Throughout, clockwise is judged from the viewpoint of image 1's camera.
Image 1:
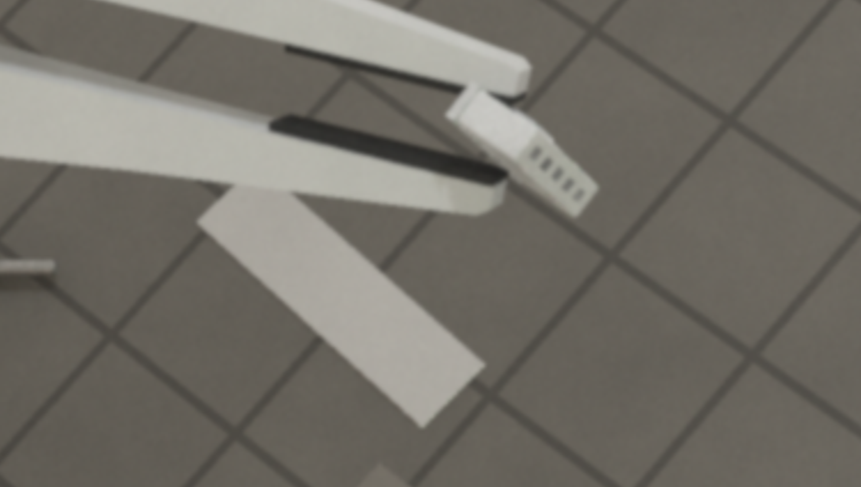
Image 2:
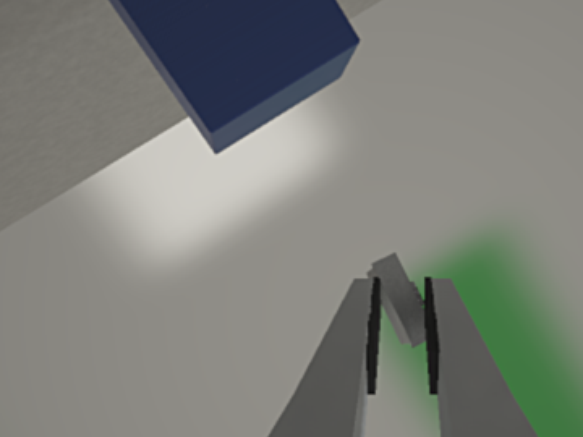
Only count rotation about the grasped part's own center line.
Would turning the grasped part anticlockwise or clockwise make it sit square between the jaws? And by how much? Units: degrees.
Anticlockwise, 27 degrees
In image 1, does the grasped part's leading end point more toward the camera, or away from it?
Toward
